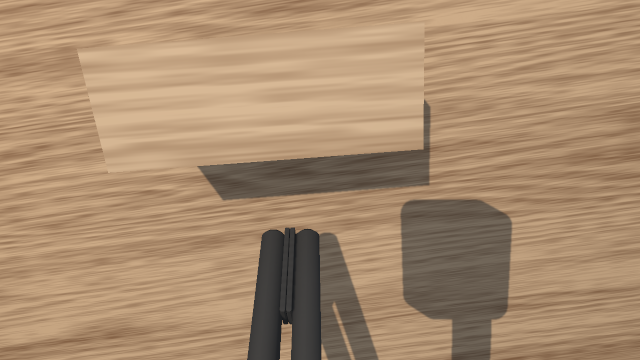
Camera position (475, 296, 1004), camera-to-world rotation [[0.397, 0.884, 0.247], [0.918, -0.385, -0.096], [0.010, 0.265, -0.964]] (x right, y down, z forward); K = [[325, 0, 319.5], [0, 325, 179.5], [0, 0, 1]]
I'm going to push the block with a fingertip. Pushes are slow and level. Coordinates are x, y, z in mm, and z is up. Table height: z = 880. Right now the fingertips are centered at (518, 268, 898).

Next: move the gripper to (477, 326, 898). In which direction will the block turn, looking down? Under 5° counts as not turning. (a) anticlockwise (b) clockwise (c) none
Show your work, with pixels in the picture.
The push goes from (291, 236) to (406, 56).
In the picture, it goes mostly up.
The center of mass is at (270, 98).
The push's line passes right of the center of mass.
Pushing up, right of the center of mass, turns it counterclockwise.
Answer: a

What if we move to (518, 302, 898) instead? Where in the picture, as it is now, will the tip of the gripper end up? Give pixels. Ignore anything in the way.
(379, 200)

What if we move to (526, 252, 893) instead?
(264, 265)

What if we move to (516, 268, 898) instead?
(289, 232)

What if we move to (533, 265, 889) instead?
(302, 260)
